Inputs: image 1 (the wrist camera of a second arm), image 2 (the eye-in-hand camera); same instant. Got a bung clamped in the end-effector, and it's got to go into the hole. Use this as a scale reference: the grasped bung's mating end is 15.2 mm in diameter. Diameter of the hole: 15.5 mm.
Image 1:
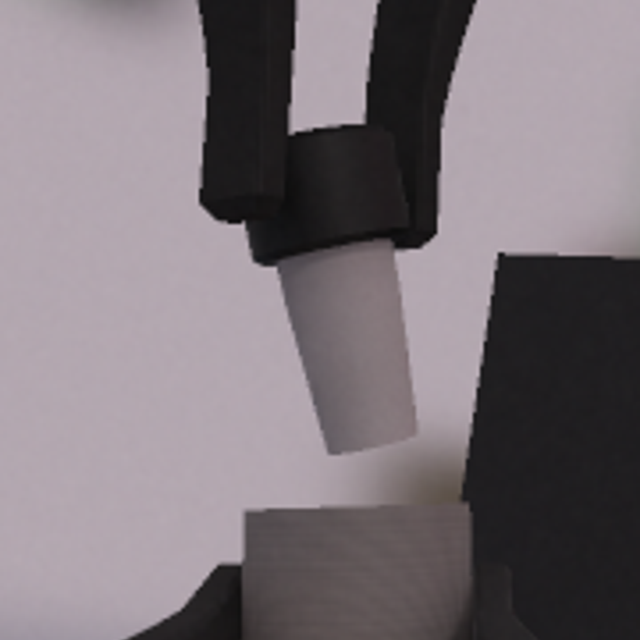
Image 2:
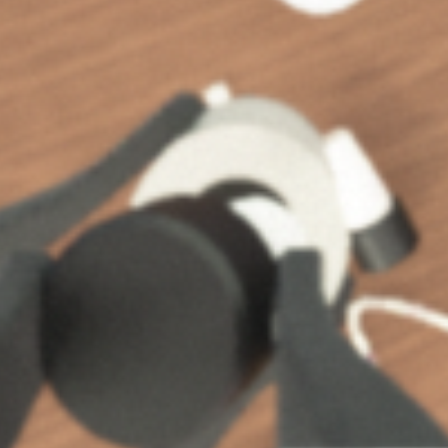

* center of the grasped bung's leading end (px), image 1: x=373, y=442
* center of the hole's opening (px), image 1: x=358, y=506
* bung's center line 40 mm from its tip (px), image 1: x=312, y=145
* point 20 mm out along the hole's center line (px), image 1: x=357, y=350
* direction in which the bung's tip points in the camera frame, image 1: [0.21, 0.98, -0.04]
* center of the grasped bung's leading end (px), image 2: x=258, y=250
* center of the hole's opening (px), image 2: x=237, y=239
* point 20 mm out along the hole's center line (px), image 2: x=231, y=273
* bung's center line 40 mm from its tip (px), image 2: x=137, y=332
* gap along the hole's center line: 8 mm
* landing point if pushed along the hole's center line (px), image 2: x=259, y=237
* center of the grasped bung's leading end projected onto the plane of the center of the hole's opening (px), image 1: x=373, y=506
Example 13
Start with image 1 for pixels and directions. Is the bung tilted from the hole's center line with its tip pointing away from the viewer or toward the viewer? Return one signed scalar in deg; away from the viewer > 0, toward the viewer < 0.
+10
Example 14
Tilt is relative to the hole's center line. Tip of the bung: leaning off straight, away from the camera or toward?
Away
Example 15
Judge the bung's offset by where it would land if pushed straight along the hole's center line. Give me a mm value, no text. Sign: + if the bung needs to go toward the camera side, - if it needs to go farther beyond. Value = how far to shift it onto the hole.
2
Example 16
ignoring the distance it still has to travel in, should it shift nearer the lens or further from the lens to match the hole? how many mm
nearer the lens, 2 mm
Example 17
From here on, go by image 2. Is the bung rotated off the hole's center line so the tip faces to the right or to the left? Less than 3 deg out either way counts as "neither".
right
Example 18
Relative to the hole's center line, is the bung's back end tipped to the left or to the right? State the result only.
left
